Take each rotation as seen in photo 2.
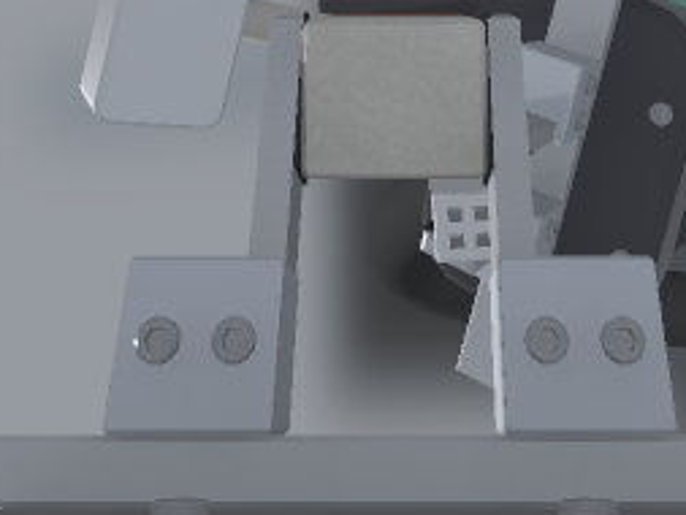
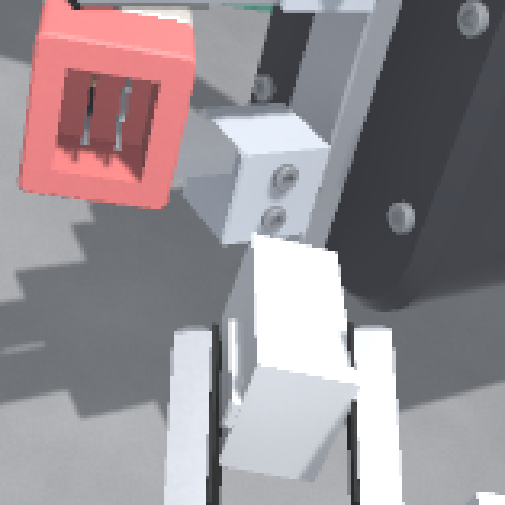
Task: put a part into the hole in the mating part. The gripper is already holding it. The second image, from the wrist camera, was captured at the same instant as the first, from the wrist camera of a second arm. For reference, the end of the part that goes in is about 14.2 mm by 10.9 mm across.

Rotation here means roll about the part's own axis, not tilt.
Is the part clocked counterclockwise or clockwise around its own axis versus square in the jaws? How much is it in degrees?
clockwise, 19 degrees
